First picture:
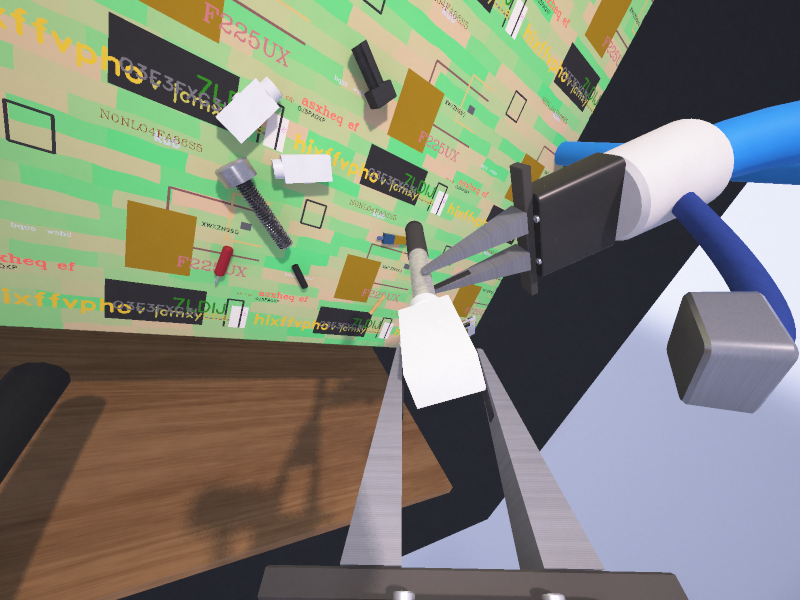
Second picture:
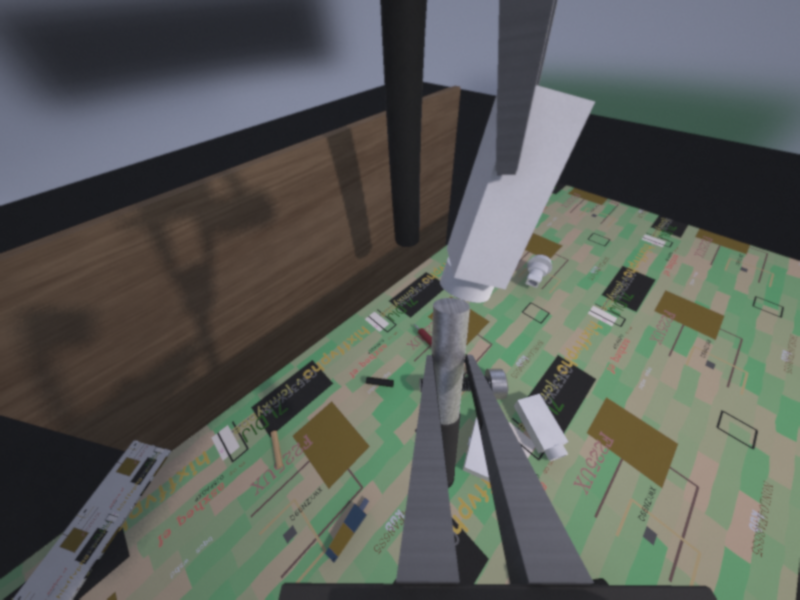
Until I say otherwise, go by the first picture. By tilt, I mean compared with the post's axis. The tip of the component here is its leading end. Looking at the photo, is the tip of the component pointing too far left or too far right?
It's pointing too far left.
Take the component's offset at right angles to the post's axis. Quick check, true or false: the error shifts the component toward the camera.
True
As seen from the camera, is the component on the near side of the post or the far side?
near
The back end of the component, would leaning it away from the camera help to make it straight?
Yes
